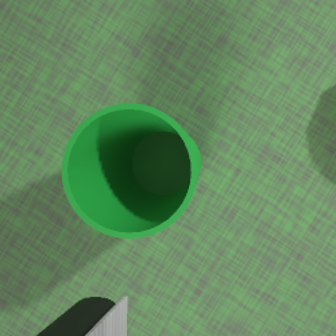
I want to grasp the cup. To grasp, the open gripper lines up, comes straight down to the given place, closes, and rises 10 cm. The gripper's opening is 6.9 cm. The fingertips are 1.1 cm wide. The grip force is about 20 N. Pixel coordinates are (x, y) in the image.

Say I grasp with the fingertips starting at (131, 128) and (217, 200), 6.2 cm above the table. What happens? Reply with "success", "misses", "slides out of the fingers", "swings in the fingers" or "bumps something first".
bumps something first
